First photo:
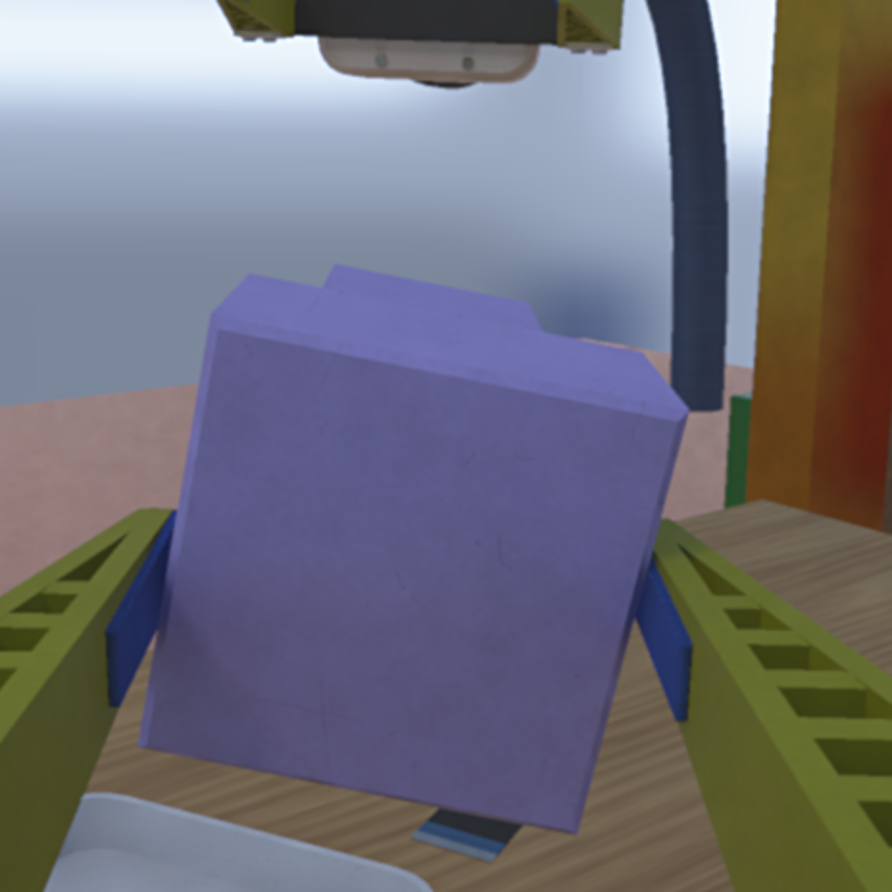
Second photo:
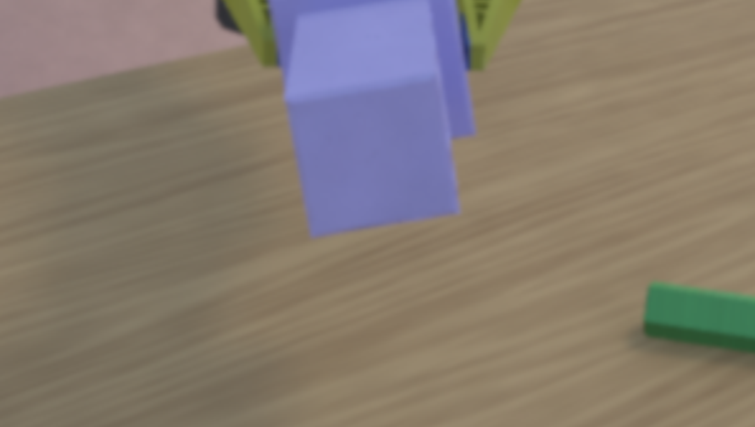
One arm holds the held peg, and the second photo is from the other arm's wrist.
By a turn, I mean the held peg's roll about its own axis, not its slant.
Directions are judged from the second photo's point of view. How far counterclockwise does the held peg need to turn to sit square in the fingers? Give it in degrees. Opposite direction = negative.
-11
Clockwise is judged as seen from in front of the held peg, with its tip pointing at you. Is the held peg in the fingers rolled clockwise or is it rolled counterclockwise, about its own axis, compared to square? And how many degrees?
11° counterclockwise
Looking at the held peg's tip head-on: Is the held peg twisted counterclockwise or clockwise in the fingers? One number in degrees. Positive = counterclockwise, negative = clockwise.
11
